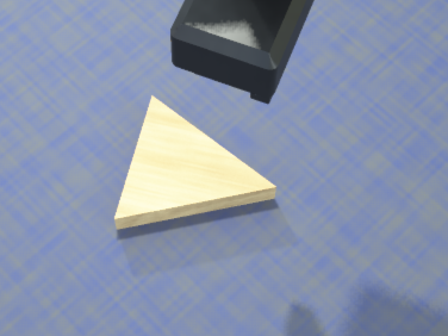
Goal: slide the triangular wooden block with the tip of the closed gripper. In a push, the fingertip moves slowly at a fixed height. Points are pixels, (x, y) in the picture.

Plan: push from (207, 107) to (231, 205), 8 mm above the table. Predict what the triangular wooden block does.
It slides, and turns clockwise by about 30° (seen from above).
